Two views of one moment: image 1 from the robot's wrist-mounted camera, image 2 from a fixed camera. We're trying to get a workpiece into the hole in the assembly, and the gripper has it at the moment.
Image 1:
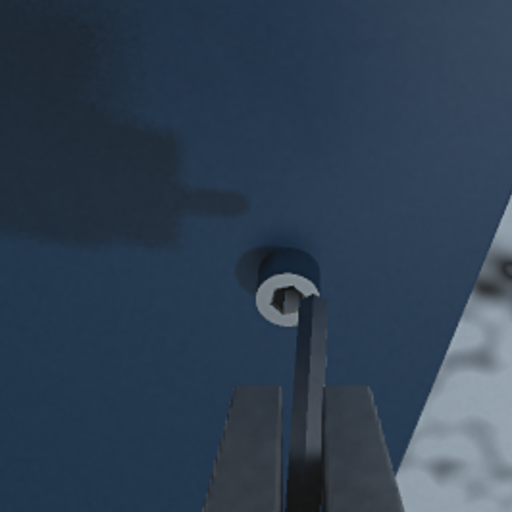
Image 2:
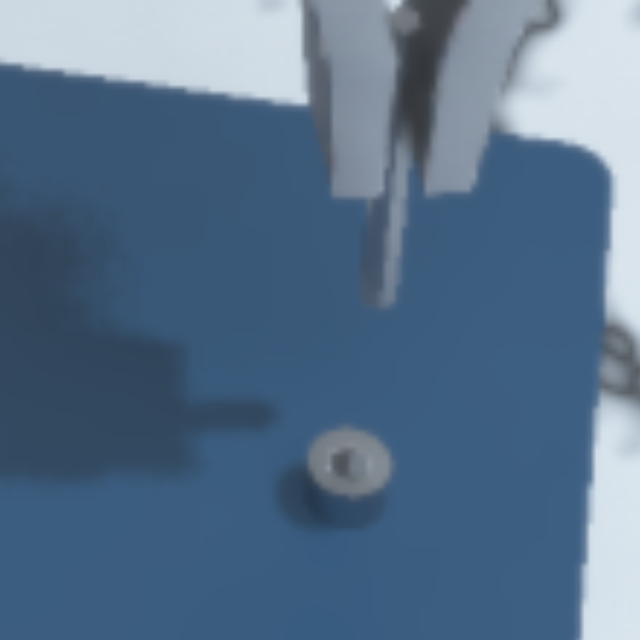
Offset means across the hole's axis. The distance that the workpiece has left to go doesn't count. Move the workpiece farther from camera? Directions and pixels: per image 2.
No
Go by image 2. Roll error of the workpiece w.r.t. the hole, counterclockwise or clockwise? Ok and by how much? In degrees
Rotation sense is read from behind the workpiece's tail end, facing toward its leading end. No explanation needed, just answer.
16° counterclockwise
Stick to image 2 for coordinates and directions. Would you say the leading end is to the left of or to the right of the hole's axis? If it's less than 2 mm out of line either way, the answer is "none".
none
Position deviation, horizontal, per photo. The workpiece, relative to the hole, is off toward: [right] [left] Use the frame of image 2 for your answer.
Right
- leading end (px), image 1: (313, 305)
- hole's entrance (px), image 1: (287, 300)
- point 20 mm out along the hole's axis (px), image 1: (282, 411)
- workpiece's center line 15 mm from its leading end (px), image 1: (308, 398)
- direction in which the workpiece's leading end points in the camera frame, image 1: [0.05, -0.41, 0.91]
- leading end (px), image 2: (377, 296)
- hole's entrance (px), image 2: (349, 462)
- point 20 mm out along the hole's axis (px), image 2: (364, 334)
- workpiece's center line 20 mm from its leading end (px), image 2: (389, 165)
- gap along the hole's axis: 13.4 mm
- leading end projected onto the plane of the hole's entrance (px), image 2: (366, 381)
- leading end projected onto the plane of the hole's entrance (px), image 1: (315, 237)
